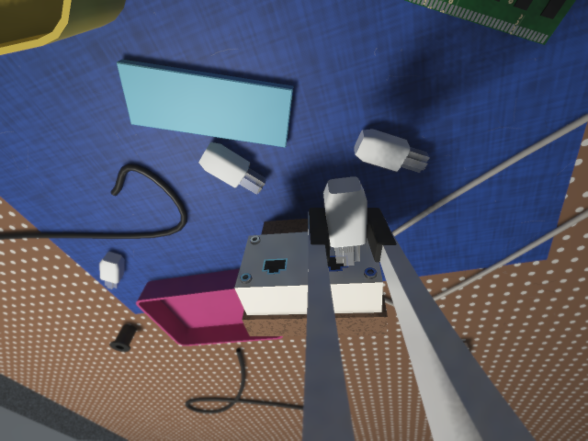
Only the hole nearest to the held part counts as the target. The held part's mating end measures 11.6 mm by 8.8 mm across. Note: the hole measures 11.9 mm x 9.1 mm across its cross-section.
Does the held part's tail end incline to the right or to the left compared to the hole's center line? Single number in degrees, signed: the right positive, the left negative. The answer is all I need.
1
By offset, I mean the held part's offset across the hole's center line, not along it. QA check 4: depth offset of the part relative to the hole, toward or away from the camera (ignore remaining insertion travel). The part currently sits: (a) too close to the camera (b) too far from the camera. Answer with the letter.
a
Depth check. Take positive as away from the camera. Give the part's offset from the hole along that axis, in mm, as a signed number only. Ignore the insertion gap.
-7
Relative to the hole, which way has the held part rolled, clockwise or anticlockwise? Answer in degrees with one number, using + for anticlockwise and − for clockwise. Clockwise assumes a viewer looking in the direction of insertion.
4
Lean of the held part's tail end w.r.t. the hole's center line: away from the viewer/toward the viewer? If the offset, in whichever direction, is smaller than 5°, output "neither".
neither
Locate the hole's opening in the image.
(335, 261)
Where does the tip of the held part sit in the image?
(347, 257)
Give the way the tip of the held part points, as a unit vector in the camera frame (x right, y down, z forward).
[0.14, 0.76, 0.63]
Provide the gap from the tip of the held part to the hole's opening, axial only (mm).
10 mm
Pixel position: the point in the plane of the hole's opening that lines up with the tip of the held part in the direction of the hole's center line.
(348, 271)
